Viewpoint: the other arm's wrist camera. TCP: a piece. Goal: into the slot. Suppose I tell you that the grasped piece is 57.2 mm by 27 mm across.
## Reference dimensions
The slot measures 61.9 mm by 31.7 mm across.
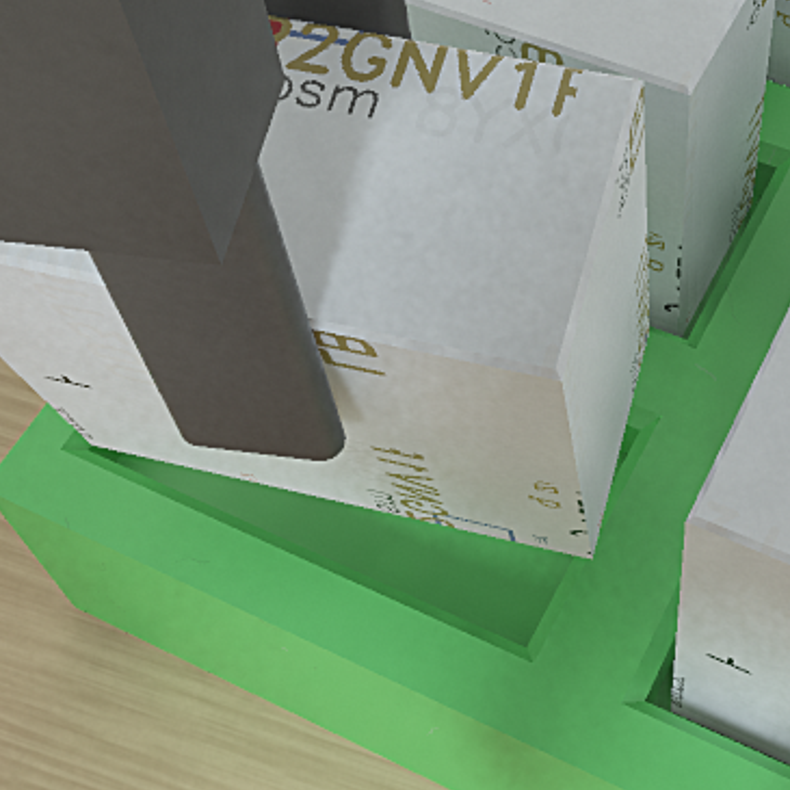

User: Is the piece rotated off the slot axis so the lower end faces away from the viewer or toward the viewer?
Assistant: away
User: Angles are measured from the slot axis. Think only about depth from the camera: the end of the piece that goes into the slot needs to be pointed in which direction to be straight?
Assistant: Toward the camera
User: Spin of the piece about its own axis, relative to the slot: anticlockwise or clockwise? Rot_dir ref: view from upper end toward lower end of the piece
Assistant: anticlockwise
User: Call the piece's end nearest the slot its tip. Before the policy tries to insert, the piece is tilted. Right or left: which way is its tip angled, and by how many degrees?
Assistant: Right, 5 degrees
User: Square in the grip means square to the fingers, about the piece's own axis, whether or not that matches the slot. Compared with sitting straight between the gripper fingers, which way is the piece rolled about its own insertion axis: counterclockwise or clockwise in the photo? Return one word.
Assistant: clockwise
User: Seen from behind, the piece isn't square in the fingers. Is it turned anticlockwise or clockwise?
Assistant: clockwise
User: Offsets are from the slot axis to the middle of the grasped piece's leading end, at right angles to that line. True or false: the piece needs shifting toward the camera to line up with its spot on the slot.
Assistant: False
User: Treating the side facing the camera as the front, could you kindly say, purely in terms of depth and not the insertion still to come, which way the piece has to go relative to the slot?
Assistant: Toward the back
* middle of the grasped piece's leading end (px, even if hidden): [372, 389]
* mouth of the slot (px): [360, 432]
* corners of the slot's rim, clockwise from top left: [220, 256], [640, 422], [525, 641], [82, 442]
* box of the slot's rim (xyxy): [82, 256, 640, 641]
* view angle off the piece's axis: 25°
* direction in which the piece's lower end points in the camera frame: [0.07, 0.39, 0.92]
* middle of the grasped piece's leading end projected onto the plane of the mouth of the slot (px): [393, 468]
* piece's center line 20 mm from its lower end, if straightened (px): [343, 284]
